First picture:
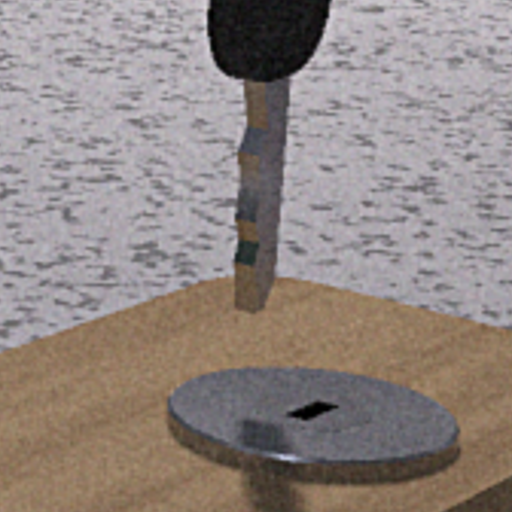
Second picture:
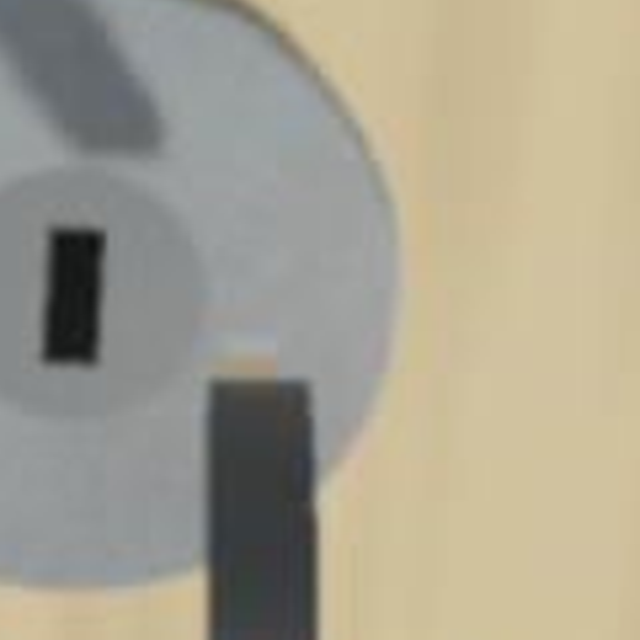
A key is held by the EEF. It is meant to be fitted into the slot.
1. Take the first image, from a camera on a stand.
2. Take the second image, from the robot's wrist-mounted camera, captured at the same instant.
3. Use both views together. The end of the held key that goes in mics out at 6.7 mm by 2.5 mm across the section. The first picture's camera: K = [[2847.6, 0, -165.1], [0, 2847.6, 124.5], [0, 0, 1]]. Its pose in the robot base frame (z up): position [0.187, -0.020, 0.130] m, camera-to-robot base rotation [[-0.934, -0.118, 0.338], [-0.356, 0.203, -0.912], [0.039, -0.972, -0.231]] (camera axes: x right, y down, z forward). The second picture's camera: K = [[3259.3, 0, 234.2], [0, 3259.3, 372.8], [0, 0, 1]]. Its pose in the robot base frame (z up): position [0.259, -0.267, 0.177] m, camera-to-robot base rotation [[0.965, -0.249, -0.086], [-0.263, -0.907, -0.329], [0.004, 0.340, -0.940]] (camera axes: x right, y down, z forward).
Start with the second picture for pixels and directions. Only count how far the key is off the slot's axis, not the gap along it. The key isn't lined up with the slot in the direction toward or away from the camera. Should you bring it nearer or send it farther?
Farther
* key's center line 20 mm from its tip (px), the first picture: [262, 130]
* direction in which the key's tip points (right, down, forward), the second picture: [0.00, -0.34, 0.94]
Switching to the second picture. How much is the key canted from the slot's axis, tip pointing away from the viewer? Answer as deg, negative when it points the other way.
0.0
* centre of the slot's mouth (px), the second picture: [73, 296]
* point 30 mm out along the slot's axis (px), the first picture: [334, 141]
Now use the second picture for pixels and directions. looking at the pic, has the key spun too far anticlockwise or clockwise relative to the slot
anticlockwise
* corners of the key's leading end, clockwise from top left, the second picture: [221, 334], [278, 334], [278, 377], [221, 377]
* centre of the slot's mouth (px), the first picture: [312, 411]
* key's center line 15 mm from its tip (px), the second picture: [253, 480]
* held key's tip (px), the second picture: [250, 356]
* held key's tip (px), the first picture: [248, 309]
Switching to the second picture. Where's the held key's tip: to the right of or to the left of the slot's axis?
right
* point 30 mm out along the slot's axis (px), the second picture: [40, 542]
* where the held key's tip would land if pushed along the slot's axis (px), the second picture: [248, 286]
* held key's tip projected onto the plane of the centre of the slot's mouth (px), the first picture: [242, 395]
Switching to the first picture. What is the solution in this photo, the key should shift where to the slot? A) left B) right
B
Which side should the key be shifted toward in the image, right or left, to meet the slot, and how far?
Right, 7.7 mm
